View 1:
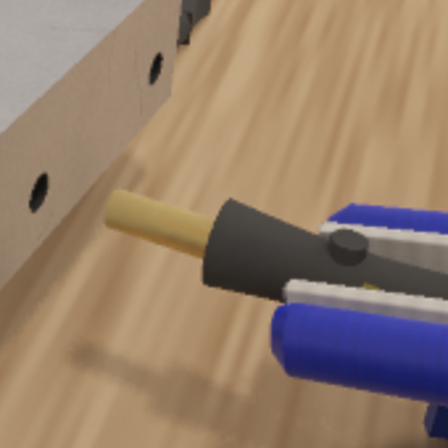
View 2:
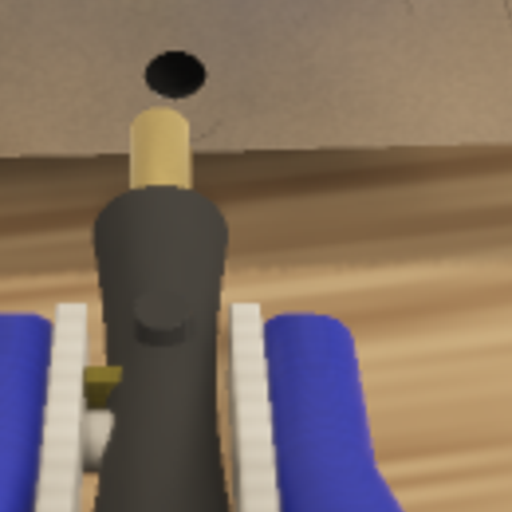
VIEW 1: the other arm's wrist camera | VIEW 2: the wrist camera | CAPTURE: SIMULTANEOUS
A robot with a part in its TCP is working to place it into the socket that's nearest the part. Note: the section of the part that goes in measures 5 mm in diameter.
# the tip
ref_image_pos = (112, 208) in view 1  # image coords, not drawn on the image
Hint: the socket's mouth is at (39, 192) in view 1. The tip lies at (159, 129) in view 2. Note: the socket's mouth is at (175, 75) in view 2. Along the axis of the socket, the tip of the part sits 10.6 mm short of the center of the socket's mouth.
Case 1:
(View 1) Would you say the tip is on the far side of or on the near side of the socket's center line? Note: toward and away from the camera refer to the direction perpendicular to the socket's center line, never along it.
near side
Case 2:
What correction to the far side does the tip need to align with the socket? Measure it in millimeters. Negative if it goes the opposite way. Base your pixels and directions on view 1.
+3
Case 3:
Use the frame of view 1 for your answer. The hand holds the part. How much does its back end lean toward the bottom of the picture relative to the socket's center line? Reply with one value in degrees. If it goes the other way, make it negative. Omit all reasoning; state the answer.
-1
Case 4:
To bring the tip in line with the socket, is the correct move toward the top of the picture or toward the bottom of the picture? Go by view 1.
down
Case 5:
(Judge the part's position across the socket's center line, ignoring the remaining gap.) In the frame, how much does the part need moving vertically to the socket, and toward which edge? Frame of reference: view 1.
1 mm, toward the bottom edge
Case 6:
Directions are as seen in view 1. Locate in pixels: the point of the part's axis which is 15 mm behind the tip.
(232, 246)
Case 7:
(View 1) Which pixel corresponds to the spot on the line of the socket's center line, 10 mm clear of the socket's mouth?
(111, 217)
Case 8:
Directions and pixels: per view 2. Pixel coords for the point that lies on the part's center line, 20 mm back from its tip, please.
(160, 295)
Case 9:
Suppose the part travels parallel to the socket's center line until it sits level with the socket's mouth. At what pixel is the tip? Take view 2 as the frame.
(158, 53)
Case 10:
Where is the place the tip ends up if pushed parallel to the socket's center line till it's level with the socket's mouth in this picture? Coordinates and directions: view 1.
(34, 181)
